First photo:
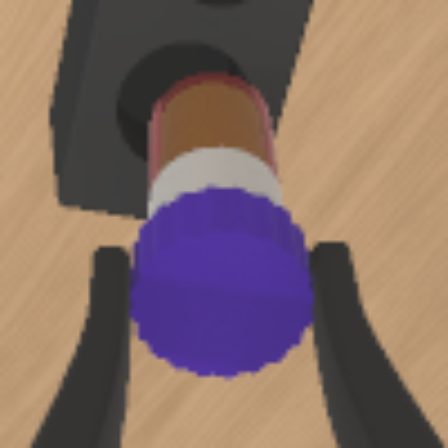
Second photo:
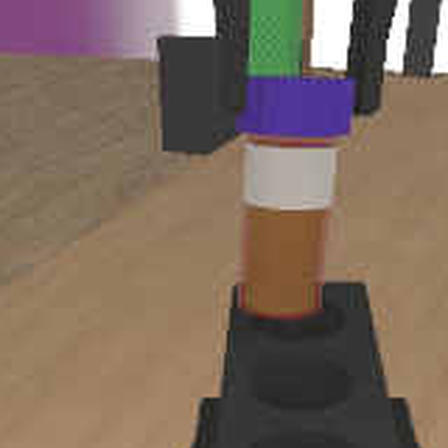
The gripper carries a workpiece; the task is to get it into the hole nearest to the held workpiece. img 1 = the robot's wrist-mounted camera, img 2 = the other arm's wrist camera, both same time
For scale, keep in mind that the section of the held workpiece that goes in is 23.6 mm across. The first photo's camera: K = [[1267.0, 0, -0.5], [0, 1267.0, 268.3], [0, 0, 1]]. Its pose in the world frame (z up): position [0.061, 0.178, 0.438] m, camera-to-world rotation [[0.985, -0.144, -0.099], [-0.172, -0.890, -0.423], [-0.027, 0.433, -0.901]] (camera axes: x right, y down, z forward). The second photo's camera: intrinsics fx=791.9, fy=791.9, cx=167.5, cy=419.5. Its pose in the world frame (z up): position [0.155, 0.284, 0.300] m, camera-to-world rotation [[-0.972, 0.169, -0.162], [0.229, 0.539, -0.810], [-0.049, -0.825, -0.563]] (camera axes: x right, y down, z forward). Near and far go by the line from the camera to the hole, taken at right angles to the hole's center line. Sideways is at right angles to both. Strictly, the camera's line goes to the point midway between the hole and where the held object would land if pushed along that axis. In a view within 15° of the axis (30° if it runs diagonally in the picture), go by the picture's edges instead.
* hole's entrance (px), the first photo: (183, 107)
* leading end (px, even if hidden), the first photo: (210, 124)
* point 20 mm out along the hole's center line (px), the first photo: (197, 142)
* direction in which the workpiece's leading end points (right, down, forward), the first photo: [0.10, -0.57, 0.81]
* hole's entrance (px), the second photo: (297, 318)
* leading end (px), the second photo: (278, 309)
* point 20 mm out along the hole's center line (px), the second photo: (299, 252)
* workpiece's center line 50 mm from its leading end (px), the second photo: (293, 123)
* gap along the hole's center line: 2 mm
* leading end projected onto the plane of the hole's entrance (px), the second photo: (278, 315)
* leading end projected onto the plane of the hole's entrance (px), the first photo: (208, 120)
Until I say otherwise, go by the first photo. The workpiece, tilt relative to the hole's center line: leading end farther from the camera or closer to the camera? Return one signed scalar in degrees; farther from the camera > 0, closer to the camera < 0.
-6
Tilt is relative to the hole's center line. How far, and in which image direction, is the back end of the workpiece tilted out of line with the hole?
9° to the left
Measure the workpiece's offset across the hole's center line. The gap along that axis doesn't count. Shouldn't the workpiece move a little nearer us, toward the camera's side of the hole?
Yes
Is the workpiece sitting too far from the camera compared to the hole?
Yes
